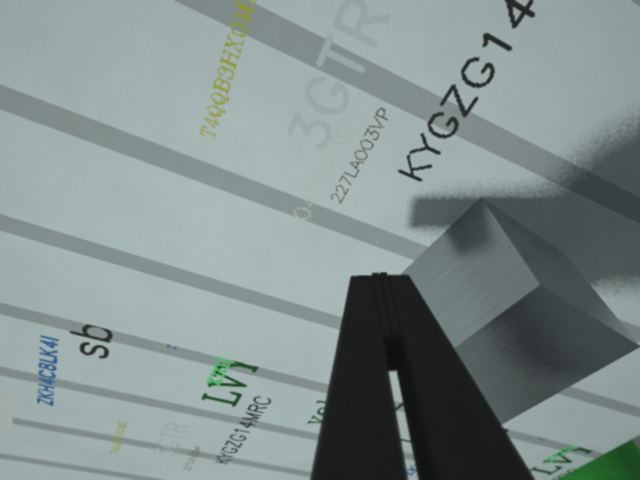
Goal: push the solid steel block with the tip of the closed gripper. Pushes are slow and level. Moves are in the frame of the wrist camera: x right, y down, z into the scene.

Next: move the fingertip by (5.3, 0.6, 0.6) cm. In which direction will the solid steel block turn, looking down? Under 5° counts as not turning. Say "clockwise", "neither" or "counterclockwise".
clockwise

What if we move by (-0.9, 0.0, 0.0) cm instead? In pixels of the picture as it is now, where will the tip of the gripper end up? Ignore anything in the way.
(344, 289)

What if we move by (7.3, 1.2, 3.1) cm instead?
(569, 311)

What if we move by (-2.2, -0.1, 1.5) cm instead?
(300, 280)

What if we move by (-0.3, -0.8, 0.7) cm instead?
(364, 258)
